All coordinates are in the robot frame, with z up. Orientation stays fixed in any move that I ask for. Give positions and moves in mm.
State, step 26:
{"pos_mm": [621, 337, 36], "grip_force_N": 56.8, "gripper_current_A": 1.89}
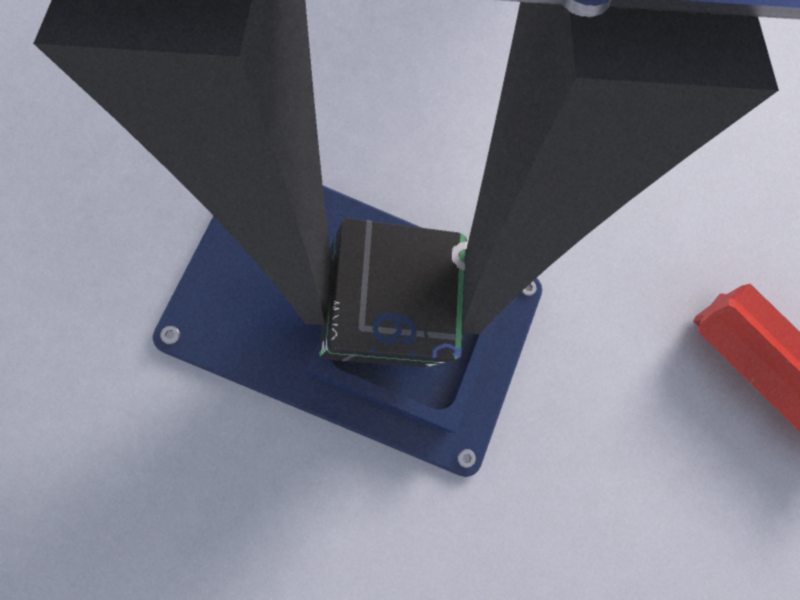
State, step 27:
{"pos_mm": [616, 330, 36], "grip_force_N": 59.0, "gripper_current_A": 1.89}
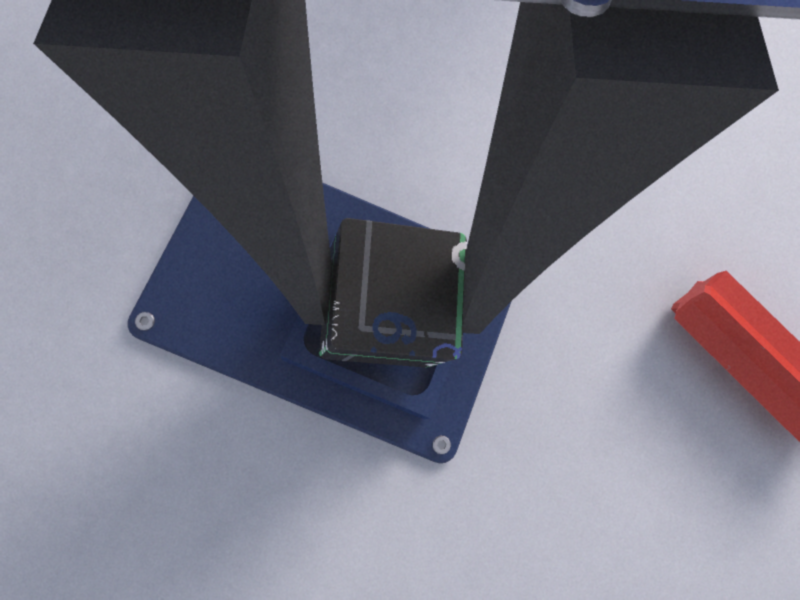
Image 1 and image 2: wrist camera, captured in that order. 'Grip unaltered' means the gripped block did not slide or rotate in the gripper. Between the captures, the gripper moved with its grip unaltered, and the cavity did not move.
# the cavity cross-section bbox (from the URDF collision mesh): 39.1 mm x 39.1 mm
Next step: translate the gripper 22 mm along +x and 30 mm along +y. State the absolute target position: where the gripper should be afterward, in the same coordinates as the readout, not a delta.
[638, 360, 36]
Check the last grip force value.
59.0 N
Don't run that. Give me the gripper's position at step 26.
[621, 337, 36]
